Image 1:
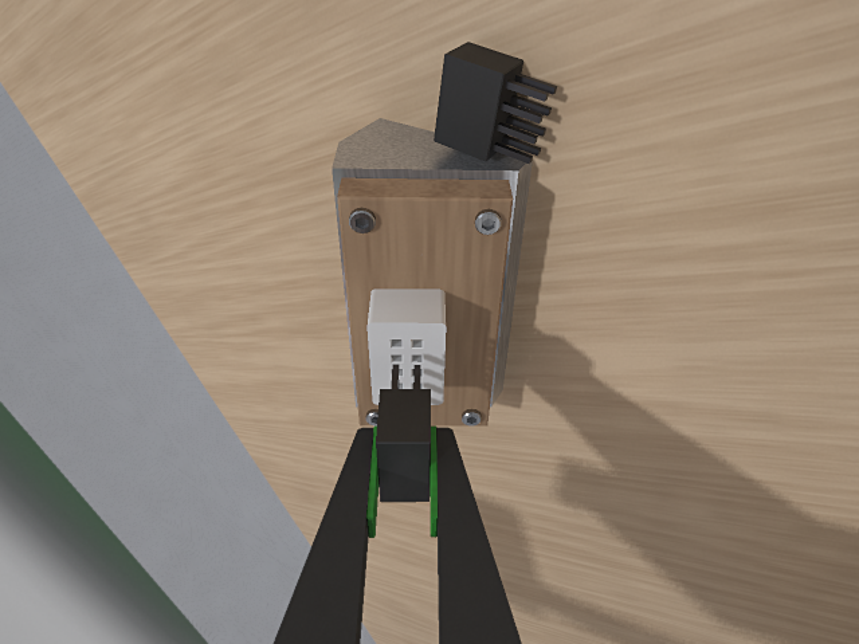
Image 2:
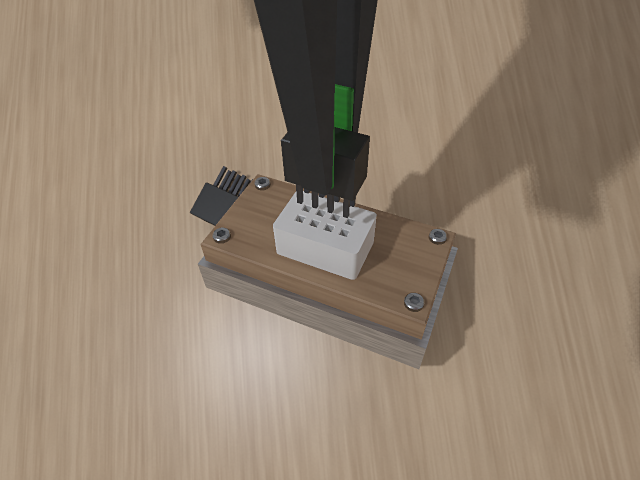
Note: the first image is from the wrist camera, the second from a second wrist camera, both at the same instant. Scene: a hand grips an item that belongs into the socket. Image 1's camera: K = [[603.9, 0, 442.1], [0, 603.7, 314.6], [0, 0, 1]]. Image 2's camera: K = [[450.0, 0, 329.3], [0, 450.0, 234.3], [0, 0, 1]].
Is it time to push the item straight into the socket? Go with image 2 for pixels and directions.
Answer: Yes. It's lined up and straight, so slide it straight in.

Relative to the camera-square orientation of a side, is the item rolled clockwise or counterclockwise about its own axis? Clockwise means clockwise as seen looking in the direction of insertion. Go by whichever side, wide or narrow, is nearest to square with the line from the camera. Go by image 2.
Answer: Clockwise

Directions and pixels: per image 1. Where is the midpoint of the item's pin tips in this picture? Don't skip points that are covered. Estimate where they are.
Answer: x=407, y=389

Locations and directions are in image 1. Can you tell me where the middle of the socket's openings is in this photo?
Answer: x=407, y=366

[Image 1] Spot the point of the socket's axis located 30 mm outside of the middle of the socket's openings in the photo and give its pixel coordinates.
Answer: x=404, y=464

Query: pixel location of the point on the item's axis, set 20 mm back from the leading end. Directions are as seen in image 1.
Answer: x=404, y=456

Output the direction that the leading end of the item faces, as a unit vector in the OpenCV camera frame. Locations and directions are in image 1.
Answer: [-0.02, -0.64, 0.77]

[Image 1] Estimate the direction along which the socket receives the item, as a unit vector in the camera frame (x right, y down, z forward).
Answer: [-0.02, -0.64, 0.77]

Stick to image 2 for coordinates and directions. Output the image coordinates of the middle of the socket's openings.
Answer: x=325, y=219

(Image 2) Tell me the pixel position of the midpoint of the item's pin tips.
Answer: x=326, y=203

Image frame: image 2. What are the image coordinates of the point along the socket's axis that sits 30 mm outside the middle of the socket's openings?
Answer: x=324, y=144

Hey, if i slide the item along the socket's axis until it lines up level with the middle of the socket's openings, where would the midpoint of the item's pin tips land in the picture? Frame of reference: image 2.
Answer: x=326, y=220

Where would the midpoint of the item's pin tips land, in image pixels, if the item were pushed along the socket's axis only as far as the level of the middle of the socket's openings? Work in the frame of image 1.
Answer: x=407, y=367
